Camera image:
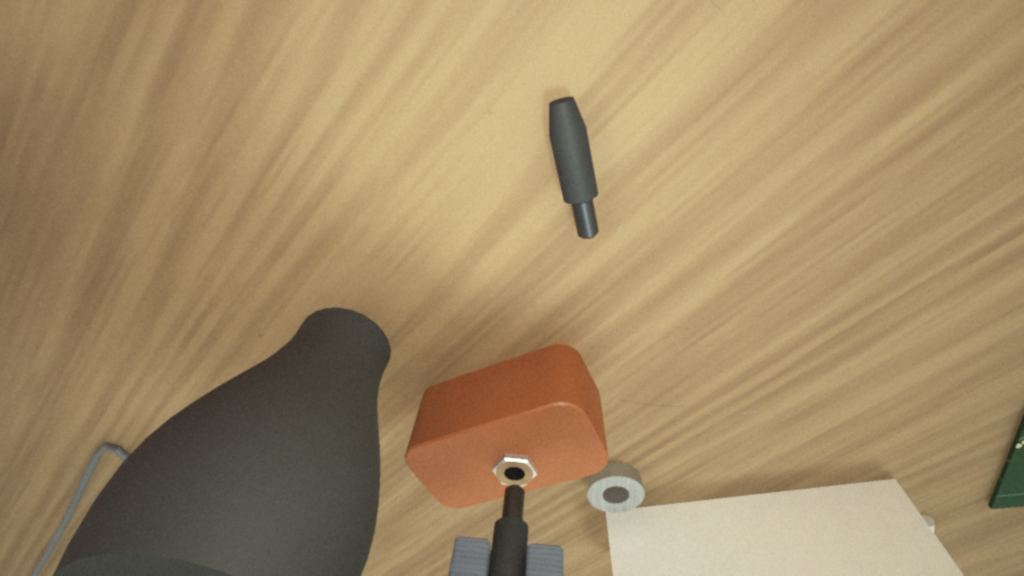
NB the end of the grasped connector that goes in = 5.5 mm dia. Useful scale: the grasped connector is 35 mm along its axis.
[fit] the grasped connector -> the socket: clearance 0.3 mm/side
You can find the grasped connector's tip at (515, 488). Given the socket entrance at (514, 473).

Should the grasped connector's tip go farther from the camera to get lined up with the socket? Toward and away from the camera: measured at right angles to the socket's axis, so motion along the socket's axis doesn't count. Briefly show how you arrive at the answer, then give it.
Tip at (515, 488), socket at (514, 473)
Gap along the axis ≈ 6.8 mm
Pushed straight in, it lands at (516, 468)
Its miss has a component of 5.3 px closer to the camera
Scale that way ≈ 2.32 px/mm
Offset = 5.3 / 2.32 = 2.3 mm
=> Yes
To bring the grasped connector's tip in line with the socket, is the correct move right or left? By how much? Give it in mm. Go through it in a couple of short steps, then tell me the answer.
Tip at (515, 488), socket at (514, 473)
Gap along the axis ≈ 6.8 mm
Pushed straight in, it lands at (516, 468)
Its miss has a component of 1.5 px right
Scale that way ≈ 3.49 px/mm
Offset = 1.5 / 3.49 = 0.4 mm
=> Left, 0.4 mm
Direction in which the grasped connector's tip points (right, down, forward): [0.09, -0.55, 0.83]
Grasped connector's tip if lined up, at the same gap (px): (513, 494)
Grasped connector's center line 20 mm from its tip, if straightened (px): (510, 560)
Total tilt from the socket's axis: 3°
